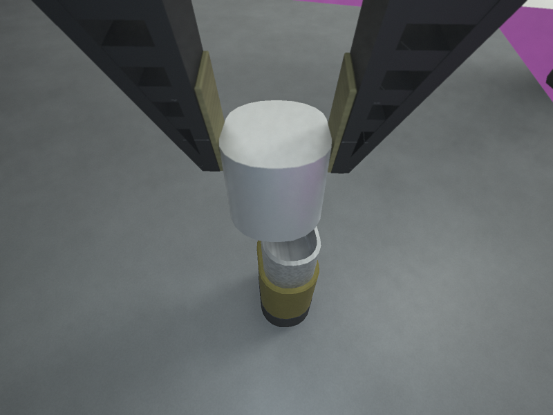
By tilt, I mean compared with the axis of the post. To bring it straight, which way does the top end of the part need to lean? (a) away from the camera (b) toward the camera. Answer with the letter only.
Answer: b
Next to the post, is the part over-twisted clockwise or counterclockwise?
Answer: clockwise
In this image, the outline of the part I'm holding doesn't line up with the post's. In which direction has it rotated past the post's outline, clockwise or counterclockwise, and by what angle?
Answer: Clockwise, 8.5°.
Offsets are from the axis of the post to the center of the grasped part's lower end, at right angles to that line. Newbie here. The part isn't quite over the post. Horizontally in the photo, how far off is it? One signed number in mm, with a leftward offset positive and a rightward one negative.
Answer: +4.8 mm
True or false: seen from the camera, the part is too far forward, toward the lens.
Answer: True
